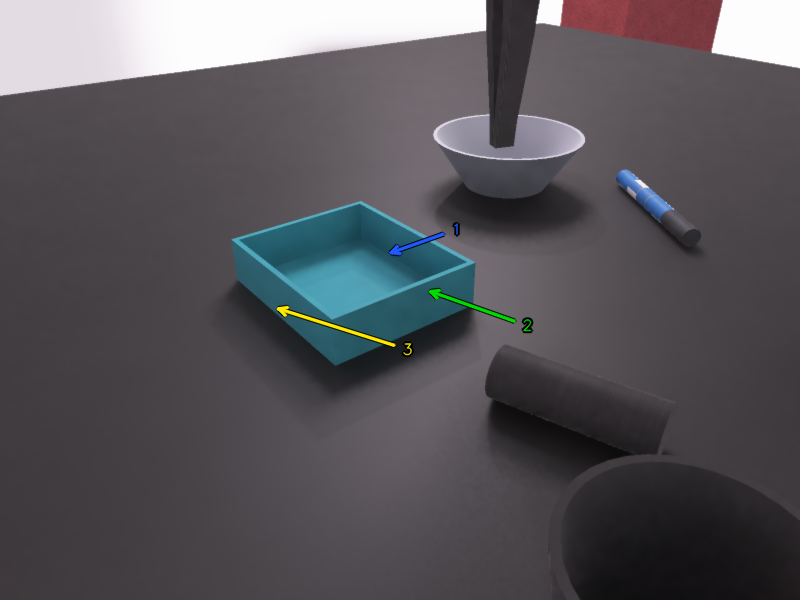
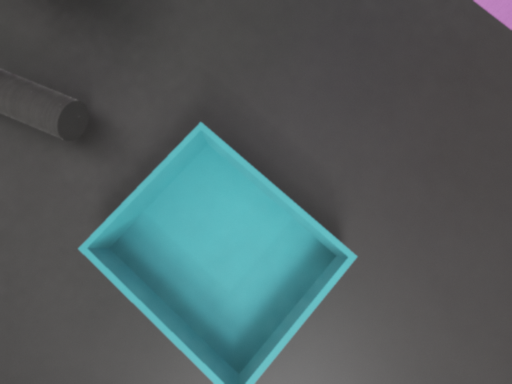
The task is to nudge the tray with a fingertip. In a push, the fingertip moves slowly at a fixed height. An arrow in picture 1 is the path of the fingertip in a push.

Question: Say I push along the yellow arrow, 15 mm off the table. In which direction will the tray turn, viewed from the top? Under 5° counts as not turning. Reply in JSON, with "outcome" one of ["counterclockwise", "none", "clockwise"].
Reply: {"outcome": "clockwise"}

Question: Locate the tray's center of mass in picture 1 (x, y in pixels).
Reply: [350, 278]
